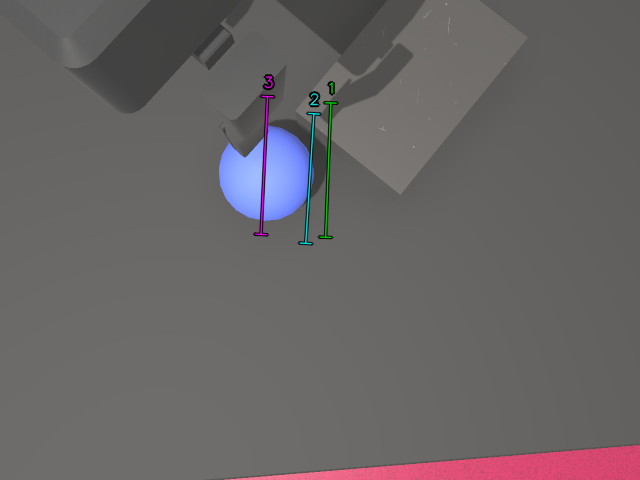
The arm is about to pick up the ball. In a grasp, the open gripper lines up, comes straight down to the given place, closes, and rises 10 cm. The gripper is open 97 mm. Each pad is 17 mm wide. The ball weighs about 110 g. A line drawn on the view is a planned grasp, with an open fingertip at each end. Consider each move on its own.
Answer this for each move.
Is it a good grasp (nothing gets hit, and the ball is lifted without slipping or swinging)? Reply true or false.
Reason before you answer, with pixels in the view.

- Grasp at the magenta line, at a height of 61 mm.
Open fingertips: (260, 234) and (267, 96)
Way in: clear.
The fingers overlap it by 9 mm from their tips.
They meet a corner or a slope.
That's too steep for friction to hold.
Answer: false

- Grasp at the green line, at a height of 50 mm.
Open fingertips: (325, 237) and (330, 102)
Way in: clear.
Between the pads: nothing. They close 6 mm to the side of it.
Answer: false
